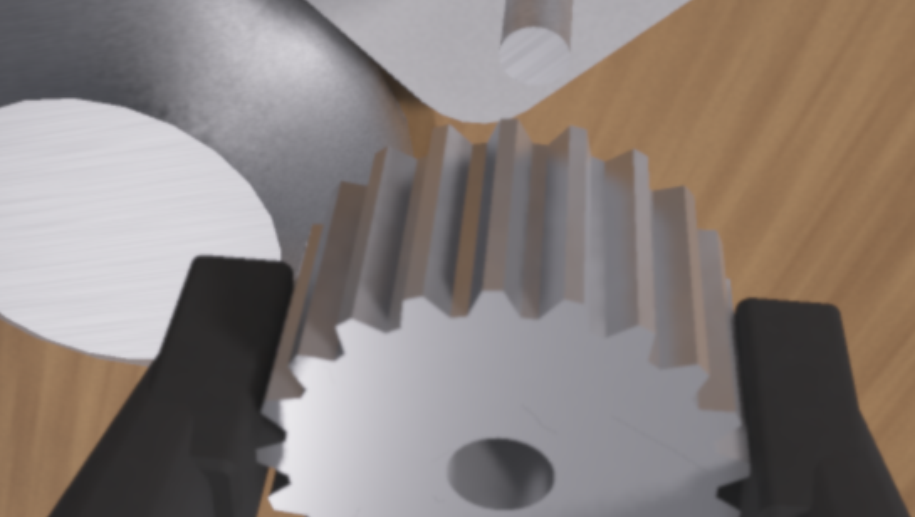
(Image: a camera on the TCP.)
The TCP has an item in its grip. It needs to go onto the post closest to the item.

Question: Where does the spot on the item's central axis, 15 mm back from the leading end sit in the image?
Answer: (502, 451)

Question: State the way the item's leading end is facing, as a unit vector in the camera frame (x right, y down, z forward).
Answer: [0.07, -0.61, 0.79]

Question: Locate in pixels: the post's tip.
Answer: (534, 56)

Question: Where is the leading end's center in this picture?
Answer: (514, 293)

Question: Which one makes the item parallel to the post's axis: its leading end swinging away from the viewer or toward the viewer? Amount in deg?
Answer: Toward, 4°

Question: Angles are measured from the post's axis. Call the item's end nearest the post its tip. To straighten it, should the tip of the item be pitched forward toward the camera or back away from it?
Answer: The tip should be pitched forward toward the camera.

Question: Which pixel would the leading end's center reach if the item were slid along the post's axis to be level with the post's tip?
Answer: (534, 56)
